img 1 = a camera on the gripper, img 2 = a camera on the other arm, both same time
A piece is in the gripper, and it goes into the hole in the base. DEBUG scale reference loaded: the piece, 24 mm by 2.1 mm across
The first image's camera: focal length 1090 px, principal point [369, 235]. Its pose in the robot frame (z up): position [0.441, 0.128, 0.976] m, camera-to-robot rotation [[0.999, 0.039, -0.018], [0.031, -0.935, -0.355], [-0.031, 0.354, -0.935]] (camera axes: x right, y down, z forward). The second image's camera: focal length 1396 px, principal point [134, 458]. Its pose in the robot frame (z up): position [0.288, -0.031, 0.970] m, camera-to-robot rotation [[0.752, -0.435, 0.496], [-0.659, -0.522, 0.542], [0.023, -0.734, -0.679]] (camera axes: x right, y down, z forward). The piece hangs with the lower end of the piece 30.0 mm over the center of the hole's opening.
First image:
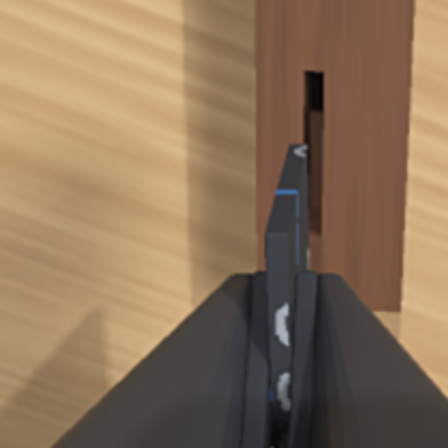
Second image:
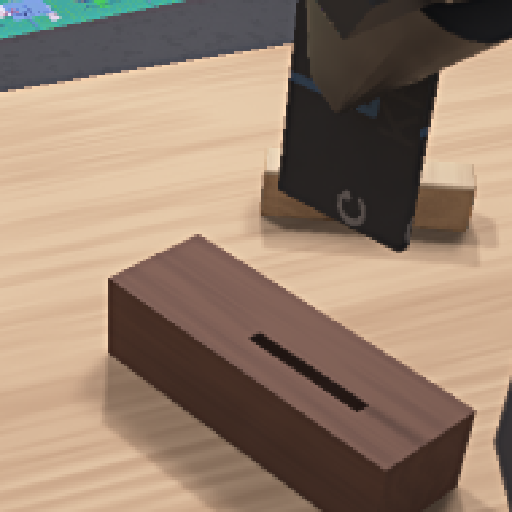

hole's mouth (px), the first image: [313, 155]
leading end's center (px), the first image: [300, 241]
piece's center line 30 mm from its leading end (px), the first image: [281, 348]
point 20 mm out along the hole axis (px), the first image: [300, 200]
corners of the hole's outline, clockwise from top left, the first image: [303, 70], [324, 71], [321, 236], [302, 235]
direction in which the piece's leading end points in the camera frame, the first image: [0.00, -0.33, 0.94]
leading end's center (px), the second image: [340, 219]
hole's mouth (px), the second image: [307, 370]
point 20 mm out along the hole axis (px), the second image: [320, 271]
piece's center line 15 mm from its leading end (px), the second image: [353, 128]
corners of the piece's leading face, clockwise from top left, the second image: [277, 190], [286, 186], [408, 249], [399, 254]
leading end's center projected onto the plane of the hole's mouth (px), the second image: [318, 374]
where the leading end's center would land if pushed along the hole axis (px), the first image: [318, 167]
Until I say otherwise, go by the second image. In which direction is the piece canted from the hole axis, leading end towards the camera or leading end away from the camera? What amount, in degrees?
towards, 2.3°
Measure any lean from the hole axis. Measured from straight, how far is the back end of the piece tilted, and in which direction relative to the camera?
2.3°, away from the camera
